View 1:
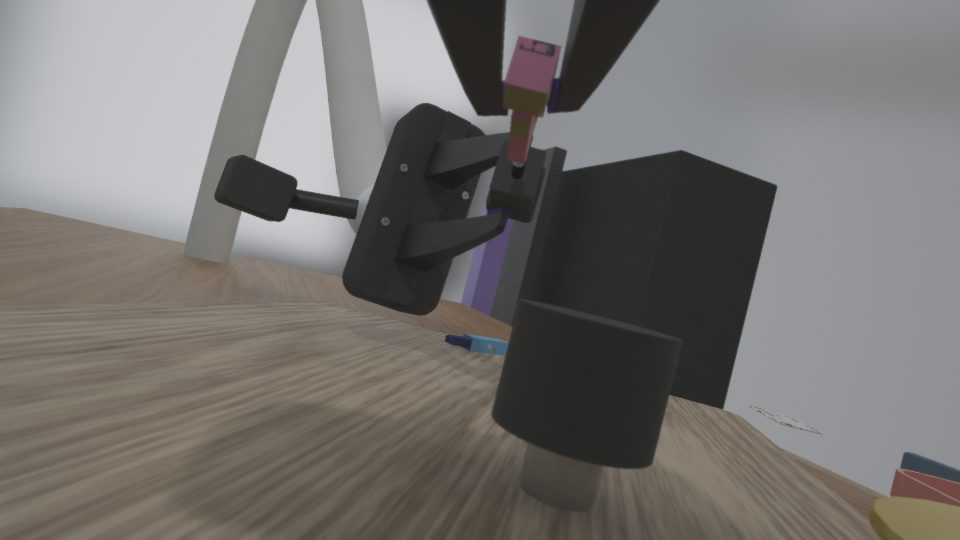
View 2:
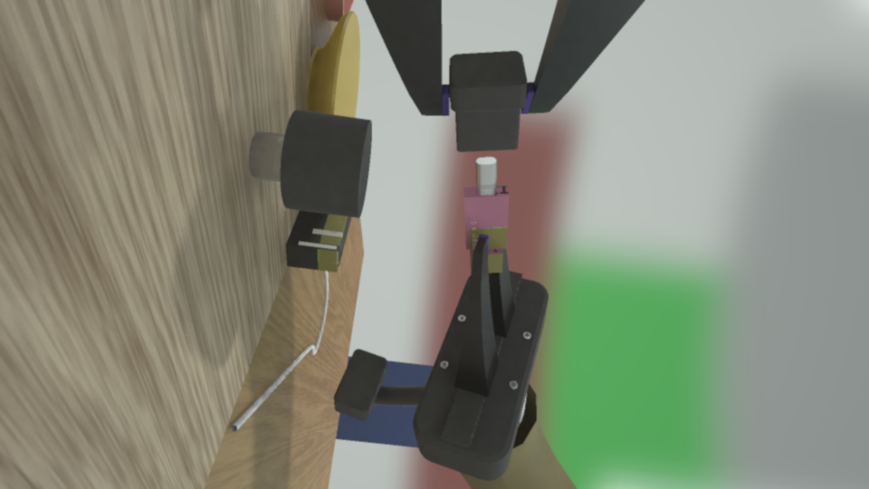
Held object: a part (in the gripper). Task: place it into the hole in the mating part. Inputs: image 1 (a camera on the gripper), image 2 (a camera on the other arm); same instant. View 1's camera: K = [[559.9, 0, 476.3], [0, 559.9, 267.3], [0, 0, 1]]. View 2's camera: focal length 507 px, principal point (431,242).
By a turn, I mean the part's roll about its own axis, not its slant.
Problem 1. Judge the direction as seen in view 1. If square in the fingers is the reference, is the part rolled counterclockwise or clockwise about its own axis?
Clockwise
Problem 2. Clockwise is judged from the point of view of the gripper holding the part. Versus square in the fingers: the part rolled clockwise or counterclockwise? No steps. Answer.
Clockwise
